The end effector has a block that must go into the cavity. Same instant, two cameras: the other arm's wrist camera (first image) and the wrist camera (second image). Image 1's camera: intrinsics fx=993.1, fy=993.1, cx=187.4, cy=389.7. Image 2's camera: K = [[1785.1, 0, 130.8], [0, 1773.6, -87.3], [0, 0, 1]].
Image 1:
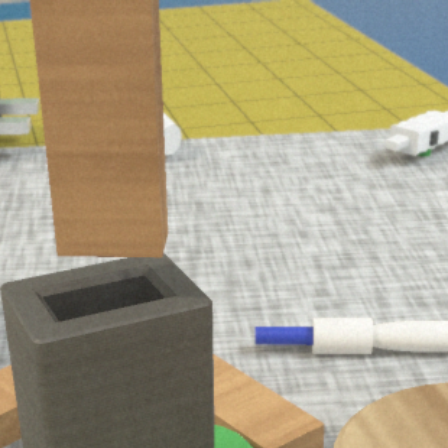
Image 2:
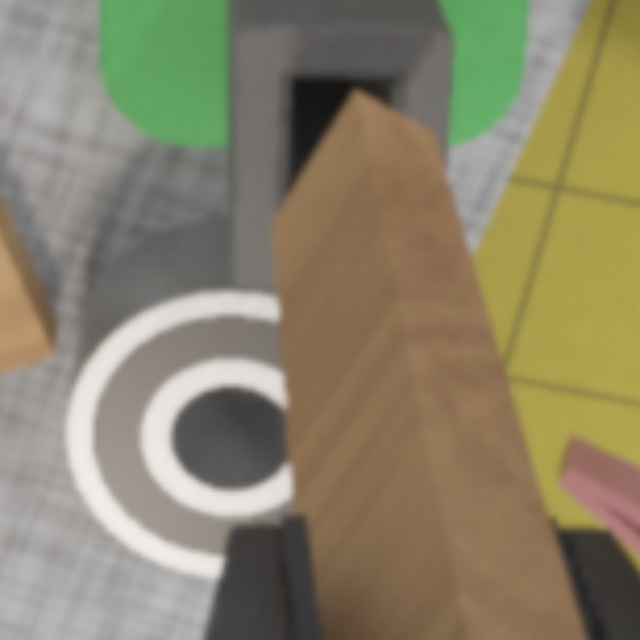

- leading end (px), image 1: [113, 245]
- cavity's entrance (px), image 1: [104, 292]
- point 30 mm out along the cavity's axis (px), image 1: [86, 77]
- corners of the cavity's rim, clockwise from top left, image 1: [41, 290], [143, 268], [167, 294], [60, 317]
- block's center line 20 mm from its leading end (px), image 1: [103, 99]
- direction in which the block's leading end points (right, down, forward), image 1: [0.03, 0.84, 0.54]
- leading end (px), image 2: [352, 177]
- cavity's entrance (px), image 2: [340, 162]
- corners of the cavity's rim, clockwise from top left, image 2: [291, 81], [395, 82], [387, 241], [286, 239]
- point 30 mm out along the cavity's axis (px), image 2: [368, 333]
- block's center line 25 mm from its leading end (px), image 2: [378, 326]
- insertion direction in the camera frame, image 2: [0.04, -0.29, 0.96]
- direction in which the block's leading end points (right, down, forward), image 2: [0.04, -0.29, 0.96]
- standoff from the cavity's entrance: 7.0 mm
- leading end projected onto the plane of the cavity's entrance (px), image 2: [346, 144]
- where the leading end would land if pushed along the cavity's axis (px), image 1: [117, 290]
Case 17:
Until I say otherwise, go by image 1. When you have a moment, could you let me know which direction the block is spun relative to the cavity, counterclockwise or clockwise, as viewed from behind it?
Clockwise
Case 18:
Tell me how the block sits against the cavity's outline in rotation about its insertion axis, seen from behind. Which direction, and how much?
Clockwise, 28.4 degrees
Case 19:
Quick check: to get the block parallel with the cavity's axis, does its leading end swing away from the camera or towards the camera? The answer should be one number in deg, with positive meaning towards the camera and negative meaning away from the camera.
0.0
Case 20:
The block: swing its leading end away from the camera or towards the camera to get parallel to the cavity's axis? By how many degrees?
0.0 deg
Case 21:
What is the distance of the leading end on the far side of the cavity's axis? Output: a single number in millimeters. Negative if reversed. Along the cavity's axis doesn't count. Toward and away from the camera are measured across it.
+0.1
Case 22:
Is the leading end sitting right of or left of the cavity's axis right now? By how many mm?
1.9 mm right
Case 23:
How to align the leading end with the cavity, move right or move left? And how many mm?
1.9 mm left
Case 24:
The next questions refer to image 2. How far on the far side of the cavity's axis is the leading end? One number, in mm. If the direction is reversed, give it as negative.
-1.7
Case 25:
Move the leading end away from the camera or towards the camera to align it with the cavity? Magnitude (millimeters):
1.7 mm away
